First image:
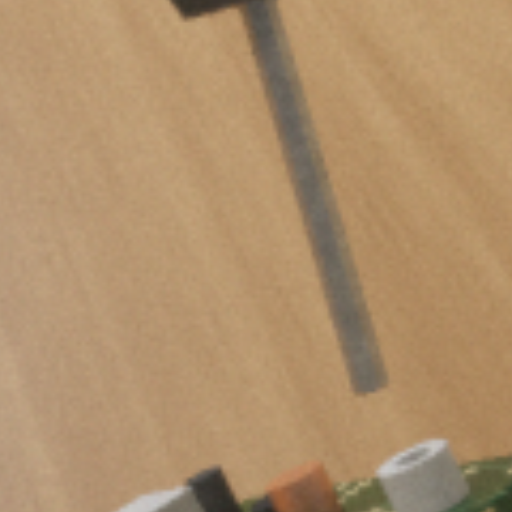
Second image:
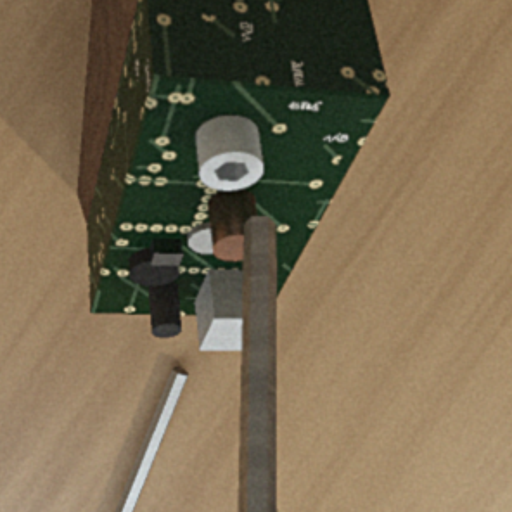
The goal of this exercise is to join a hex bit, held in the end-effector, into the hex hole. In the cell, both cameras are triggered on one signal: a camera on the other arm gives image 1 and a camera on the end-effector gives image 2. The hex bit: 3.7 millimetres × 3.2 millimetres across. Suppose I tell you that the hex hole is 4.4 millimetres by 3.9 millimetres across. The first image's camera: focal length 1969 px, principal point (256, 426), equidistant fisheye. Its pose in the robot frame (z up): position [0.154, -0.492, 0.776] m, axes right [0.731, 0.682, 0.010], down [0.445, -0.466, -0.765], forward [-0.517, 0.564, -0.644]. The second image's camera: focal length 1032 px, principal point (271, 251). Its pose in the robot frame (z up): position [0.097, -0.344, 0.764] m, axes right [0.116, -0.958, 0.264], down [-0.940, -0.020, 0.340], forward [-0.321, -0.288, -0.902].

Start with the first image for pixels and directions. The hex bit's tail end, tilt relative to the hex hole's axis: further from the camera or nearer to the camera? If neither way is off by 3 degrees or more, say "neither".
neither
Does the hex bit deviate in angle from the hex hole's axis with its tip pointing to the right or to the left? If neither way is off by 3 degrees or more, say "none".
Left
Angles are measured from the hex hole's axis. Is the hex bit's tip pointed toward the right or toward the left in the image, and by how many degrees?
Toward the left, 10°
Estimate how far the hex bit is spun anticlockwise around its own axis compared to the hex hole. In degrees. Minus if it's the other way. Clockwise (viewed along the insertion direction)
+15
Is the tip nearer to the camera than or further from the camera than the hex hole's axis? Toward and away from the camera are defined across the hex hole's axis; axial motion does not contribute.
Nearer
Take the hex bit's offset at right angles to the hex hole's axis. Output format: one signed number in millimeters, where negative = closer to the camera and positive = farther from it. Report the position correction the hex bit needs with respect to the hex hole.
3
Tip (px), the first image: (371, 390)
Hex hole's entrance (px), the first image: (411, 457)
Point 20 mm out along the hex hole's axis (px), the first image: (323, 275)
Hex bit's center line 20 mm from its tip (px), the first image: (313, 190)
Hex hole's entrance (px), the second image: (231, 171)
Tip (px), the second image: (260, 223)
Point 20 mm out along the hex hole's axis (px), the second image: (250, 321)
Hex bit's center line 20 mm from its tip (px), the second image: (258, 376)
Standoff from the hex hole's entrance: 8 mm
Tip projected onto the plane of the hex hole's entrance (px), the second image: (251, 164)
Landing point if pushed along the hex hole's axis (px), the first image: (408, 465)
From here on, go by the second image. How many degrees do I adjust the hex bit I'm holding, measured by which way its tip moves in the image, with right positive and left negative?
-7°
